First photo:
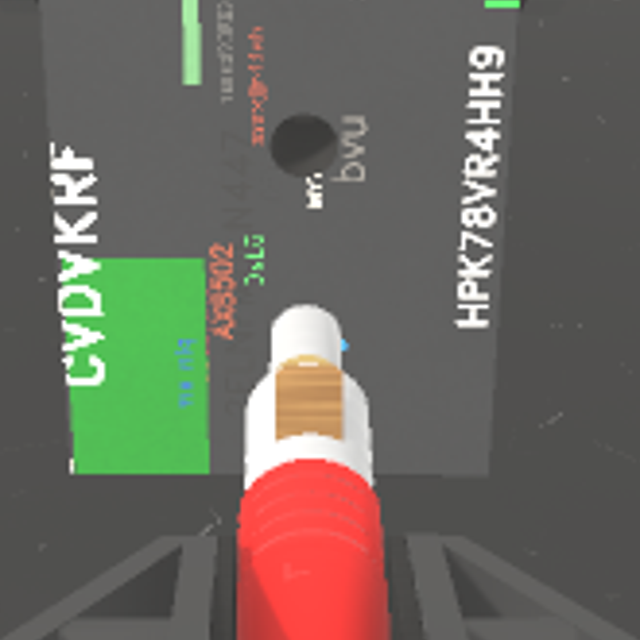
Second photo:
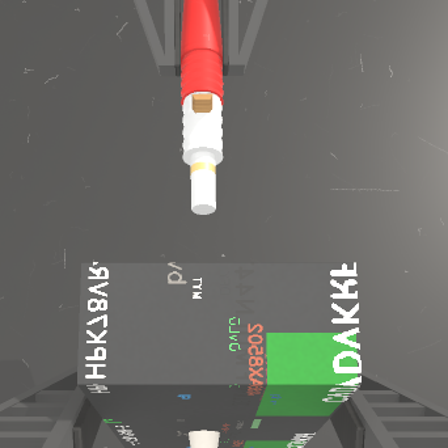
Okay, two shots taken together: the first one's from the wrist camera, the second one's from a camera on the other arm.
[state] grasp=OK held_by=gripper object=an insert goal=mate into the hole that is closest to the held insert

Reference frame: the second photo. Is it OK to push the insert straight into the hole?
No. Shift the insert 2.0 mm towards the camera. Then slide it straight in.
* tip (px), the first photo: x=305, y=334
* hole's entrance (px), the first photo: x=304, y=146
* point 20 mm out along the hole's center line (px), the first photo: x=304, y=252
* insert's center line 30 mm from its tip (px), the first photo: x=311, y=562
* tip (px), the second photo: x=203, y=209
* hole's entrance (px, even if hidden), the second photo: x=204, y=343
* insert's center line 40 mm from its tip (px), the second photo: x=201, y=40
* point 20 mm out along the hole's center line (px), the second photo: x=204, y=248
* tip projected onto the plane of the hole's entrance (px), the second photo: x=203, y=346
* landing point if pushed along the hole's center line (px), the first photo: x=305, y=168
